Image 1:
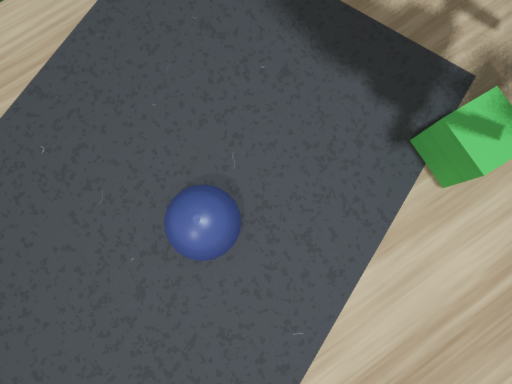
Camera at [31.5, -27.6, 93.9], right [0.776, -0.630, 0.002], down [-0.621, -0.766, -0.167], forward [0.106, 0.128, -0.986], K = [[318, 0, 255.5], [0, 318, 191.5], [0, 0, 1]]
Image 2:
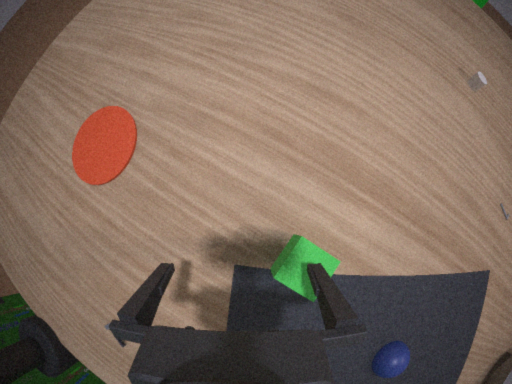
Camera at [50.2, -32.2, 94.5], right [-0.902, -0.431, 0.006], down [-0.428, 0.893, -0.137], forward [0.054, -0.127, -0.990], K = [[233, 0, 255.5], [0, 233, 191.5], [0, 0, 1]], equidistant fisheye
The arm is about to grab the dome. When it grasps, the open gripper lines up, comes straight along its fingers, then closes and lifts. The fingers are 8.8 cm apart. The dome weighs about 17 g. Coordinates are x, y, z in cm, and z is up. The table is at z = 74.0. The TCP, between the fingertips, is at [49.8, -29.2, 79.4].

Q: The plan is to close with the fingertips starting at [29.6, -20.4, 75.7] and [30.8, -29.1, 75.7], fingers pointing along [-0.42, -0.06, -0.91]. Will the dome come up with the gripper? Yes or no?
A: No
